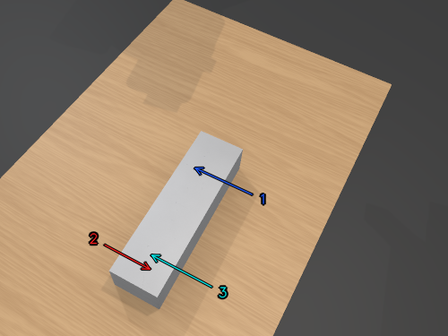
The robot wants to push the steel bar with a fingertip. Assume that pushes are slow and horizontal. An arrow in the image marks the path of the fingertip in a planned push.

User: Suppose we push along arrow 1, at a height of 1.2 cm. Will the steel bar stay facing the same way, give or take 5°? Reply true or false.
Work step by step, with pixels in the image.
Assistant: The push goes from (252, 194) to (195, 168).
In the image, it goes mostly left.
The center of mass is at (181, 213).
The push's line passes above the center of mass.
Pushing left, above the center of mass, turns it counterclockwise.
Answer: false
